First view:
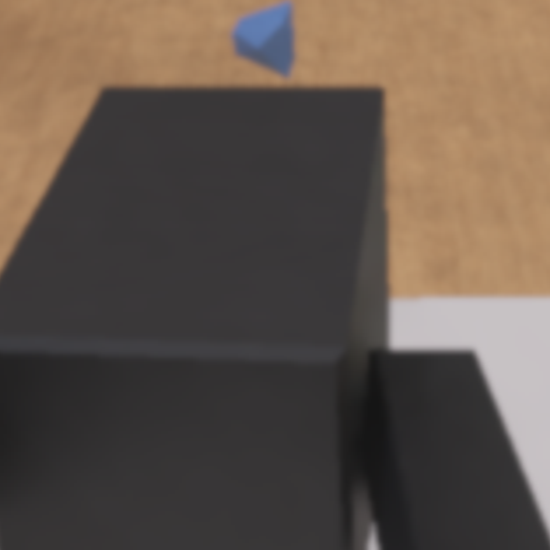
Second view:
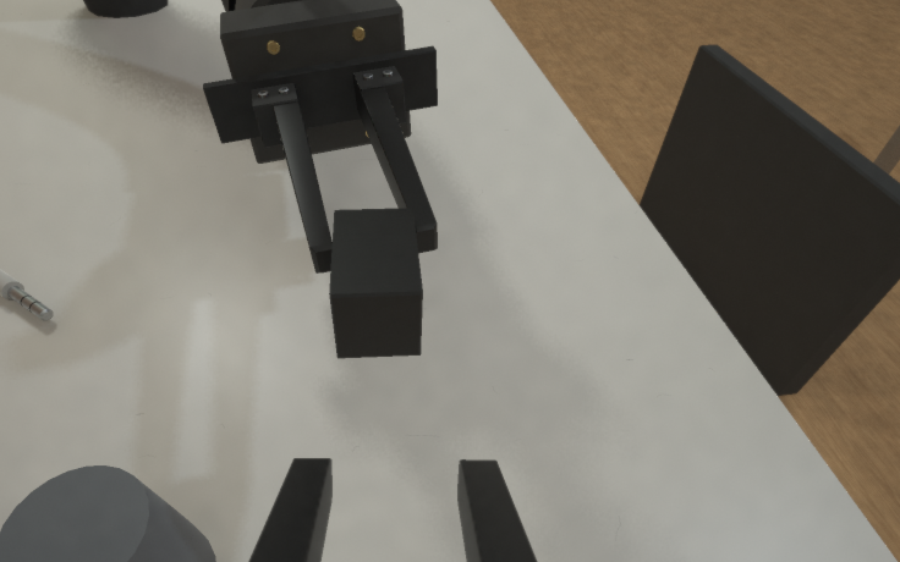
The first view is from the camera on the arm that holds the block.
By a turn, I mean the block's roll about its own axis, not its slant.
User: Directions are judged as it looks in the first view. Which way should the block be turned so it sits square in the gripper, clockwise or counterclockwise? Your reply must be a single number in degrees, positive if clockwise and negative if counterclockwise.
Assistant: 5
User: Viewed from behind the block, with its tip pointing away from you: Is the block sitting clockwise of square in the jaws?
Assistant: No
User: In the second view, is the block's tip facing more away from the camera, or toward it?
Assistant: Toward
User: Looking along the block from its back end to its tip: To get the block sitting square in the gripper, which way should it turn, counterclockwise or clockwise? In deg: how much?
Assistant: 5 degrees clockwise
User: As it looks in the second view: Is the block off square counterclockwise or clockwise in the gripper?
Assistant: Clockwise
